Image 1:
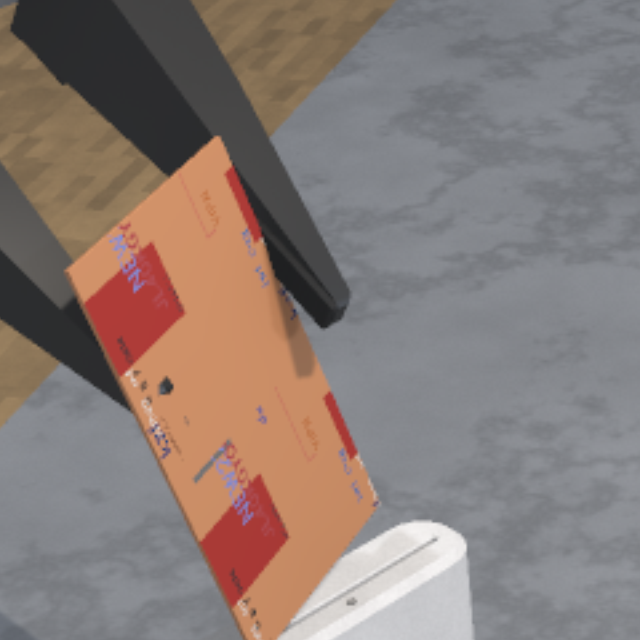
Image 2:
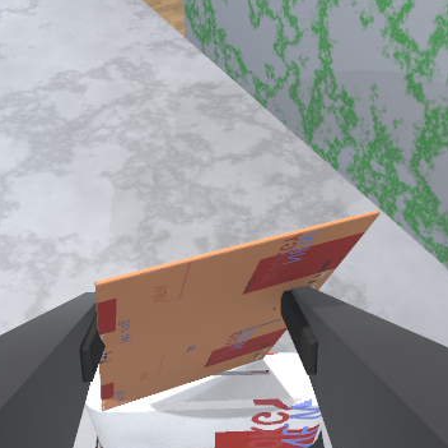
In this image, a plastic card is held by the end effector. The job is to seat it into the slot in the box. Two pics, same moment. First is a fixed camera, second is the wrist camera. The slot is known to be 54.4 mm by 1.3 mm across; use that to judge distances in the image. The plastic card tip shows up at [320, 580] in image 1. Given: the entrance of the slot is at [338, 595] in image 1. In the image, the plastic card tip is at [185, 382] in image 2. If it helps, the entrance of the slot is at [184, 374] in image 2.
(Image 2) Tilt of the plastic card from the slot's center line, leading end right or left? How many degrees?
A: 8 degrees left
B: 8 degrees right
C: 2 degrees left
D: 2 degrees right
A
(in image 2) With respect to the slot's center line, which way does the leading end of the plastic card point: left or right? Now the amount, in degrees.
8 degrees left
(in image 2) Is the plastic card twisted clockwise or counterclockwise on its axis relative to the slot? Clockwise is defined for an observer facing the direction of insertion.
counterclockwise
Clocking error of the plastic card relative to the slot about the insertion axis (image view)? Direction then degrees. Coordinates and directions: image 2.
CCW 20 deg
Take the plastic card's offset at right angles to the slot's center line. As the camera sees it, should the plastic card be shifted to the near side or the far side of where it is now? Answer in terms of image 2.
the far side
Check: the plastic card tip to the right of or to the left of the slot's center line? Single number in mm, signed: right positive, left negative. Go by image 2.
0
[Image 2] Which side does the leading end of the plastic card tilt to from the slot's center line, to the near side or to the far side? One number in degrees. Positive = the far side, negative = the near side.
14
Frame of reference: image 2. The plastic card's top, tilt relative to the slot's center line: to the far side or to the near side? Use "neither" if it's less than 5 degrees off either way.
near side
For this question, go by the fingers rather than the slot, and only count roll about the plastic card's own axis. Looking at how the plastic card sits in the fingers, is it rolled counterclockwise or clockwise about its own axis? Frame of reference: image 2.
counterclockwise
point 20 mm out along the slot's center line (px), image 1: [328, 510]
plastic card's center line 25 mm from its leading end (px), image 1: [273, 476]
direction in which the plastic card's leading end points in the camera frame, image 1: [0.28, 0.84, 0.47]
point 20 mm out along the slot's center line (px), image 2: [182, 339]
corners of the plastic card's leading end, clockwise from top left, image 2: [105, 407], [258, 357], [259, 360], [106, 410]
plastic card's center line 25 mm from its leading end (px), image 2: [197, 357]
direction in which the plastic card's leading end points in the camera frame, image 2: [-0.17, 0.42, 0.89]
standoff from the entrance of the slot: 2 mm
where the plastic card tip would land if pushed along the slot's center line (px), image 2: [186, 386]
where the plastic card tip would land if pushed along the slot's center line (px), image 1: [321, 589]
